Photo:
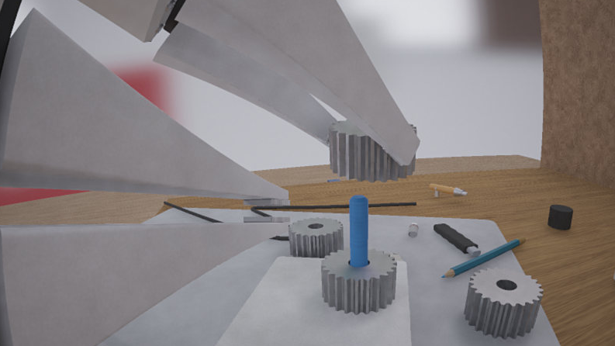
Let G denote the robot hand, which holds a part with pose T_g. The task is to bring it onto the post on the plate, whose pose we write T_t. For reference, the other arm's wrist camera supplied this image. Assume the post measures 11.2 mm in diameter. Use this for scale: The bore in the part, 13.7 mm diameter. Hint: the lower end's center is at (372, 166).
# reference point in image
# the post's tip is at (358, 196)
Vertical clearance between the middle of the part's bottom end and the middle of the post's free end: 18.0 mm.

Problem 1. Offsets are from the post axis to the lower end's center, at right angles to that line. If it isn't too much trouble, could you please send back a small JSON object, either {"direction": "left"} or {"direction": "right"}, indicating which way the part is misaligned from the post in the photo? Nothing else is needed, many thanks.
{"direction": "right"}

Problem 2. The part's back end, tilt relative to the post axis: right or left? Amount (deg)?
right, 1.3°

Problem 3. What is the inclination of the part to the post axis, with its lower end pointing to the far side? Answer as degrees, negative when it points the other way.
8.8

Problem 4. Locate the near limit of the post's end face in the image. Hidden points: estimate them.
(358, 198)

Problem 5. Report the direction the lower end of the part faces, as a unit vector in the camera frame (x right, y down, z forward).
[0.05, 0.89, 0.46]

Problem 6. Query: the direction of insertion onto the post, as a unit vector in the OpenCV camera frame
[0.05, 0.95, 0.32]

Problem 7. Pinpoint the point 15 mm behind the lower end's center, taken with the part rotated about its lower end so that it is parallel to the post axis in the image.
(372, 140)

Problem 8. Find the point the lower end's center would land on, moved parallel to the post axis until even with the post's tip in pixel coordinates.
(372, 198)
